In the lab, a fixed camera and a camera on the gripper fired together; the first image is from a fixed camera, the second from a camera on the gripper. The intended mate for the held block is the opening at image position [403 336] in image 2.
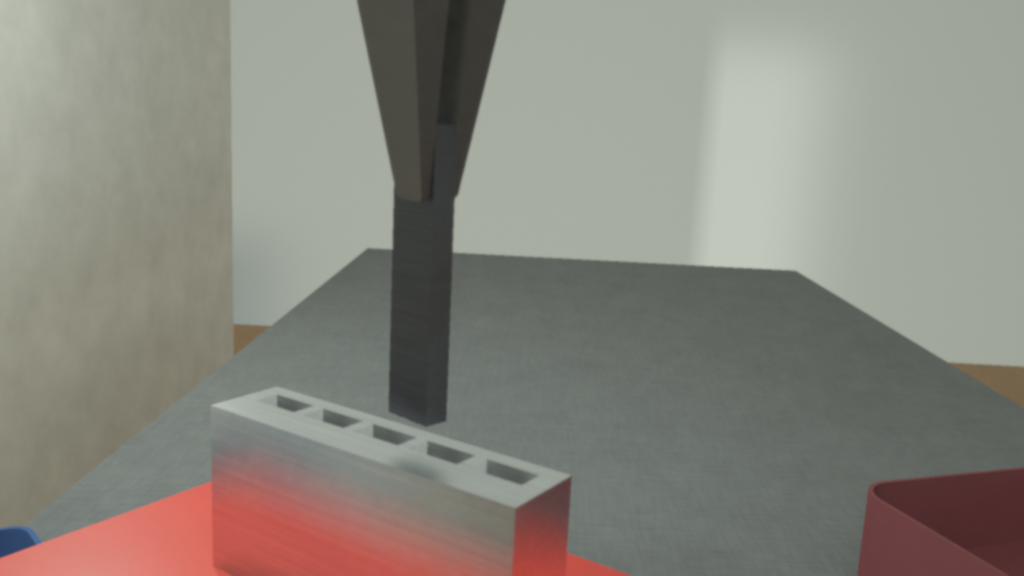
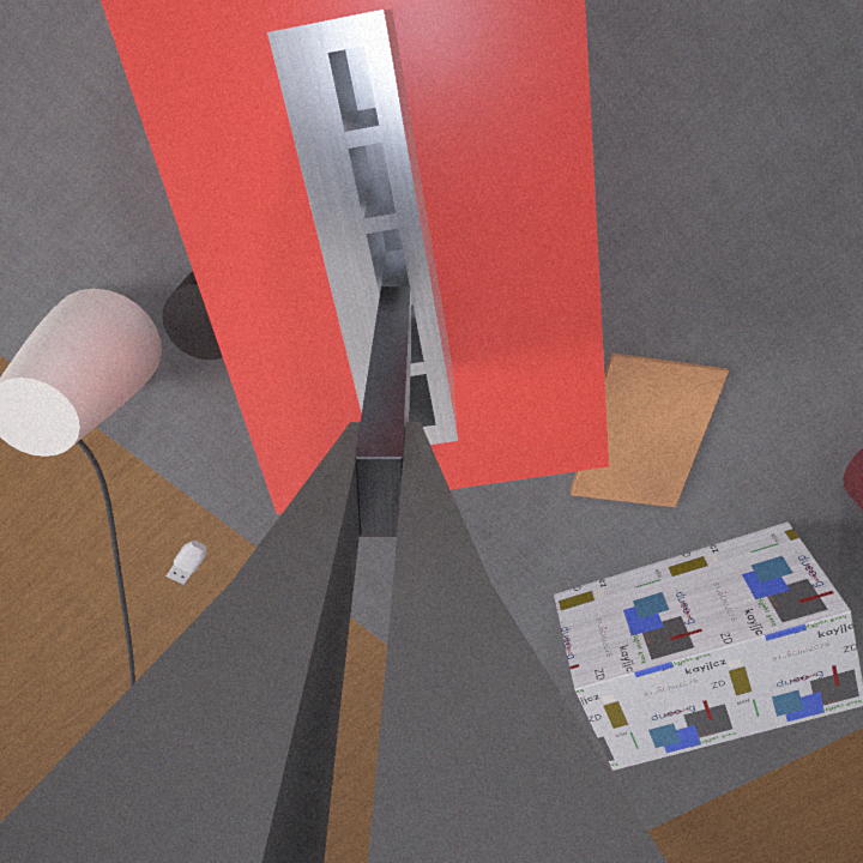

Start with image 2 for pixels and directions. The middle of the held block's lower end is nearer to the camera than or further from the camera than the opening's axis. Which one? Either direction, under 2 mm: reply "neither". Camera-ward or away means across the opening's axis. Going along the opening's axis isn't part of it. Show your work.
Image 2: tip at (396, 316), opening at (403, 336)
Image 1: tip at (417, 417), opening at (441, 452)
Let g be the gap along the axis, d the offset away from image 2's camera, and s the offset to the right in image 2
s ≈ -2.4 mm
In image 2 it looks -5.2 mm out along the axis: 0.39 g + 0.92 d + 0.01 s = -5.2
In image 1 it looks 9.7 mm out along the axis: 0.93 g - 0.29 d + 0.22 s = 9.7
Solving: g = 8.2 mm, d = -9.1 mm
Answer: Nearer
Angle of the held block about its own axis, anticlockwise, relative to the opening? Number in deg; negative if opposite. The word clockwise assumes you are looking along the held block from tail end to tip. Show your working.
Across its tip, its midline runs from (382, 316) to (411, 316)
Matched to the opening, that would run from (382, 318) to (410, 313)
So it's rolled about 10° clockwise
Answer: -10
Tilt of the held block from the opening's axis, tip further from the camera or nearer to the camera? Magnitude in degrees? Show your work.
Tip at (396, 316)
50 mm back along its center line: (388, 404)
If it were straight, that would be at (388, 404)
The difference has a component of 0.0 px further from the camera
At about 4.22 px/mm, that's 0.0 / 4.22 = 0.0 mm
Its tail end leans asin(0.0 / 50) = 0° that way
Answer: 0°
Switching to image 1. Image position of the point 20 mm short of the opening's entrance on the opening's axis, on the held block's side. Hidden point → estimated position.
(444, 384)
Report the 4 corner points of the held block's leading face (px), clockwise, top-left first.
(388, 412), (408, 407), (446, 422), (425, 427)
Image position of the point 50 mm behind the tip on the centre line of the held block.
(422, 245)
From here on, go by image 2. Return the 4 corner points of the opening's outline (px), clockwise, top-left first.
(382, 309), (413, 304), (424, 361), (394, 366)
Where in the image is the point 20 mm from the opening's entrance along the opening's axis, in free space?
(401, 366)
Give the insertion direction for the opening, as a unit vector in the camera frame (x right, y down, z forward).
[-0.01, -0.51, 0.86]
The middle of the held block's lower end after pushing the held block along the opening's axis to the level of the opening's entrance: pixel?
(397, 305)
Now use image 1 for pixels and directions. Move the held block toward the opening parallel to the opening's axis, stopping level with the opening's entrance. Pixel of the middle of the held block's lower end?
(416, 444)
